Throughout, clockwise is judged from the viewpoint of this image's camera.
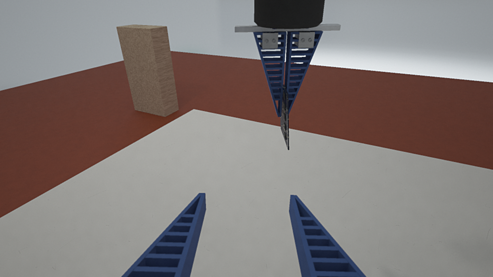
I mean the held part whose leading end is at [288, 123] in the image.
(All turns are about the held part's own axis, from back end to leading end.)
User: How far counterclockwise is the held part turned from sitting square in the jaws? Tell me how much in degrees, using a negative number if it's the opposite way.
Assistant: 5
